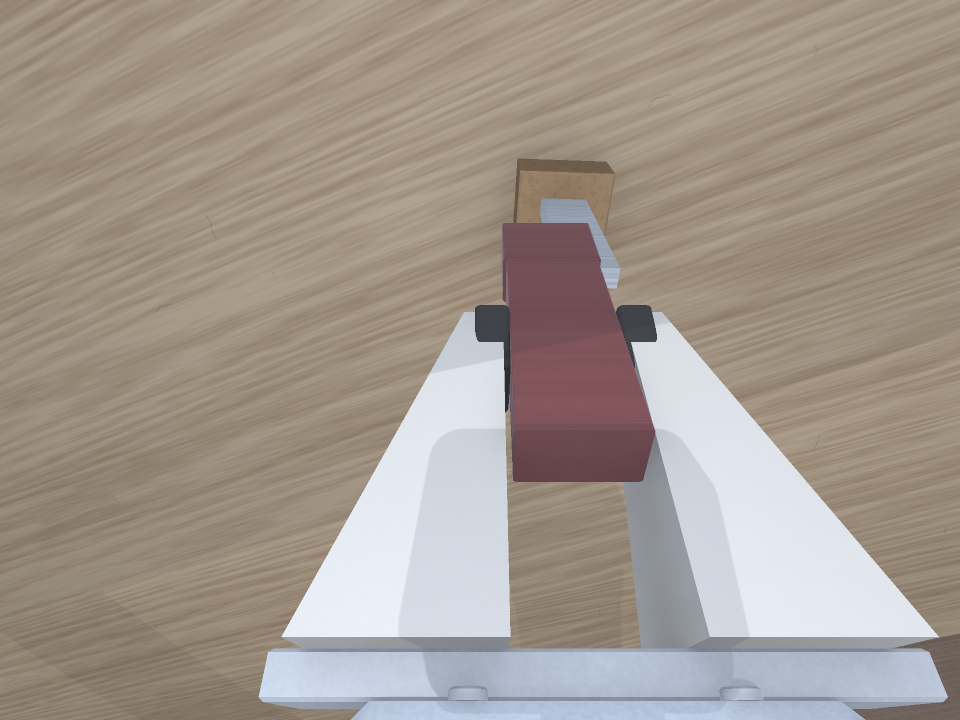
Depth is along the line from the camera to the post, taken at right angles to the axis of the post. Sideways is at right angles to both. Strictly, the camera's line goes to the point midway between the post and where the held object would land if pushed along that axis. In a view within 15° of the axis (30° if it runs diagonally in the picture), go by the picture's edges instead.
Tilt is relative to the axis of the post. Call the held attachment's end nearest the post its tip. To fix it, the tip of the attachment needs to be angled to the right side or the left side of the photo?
It needs to be angled to the left side.

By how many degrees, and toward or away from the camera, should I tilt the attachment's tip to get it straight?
3 degrees, away from the camera.

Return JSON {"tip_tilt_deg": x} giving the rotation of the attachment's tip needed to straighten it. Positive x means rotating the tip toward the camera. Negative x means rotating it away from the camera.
{"tip_tilt_deg": -3}

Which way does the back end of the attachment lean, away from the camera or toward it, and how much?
Away from the camera, 3 degrees.

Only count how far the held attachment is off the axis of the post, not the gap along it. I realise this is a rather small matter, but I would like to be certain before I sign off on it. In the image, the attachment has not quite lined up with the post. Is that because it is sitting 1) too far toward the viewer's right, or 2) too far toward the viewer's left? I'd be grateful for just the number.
2

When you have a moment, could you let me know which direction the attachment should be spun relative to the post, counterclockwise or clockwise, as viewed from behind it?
Clockwise

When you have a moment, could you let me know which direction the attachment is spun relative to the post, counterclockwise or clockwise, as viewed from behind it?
Counterclockwise

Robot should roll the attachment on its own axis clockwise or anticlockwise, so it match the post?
clockwise

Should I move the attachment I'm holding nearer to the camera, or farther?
I should move it farther.

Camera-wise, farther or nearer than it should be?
Nearer
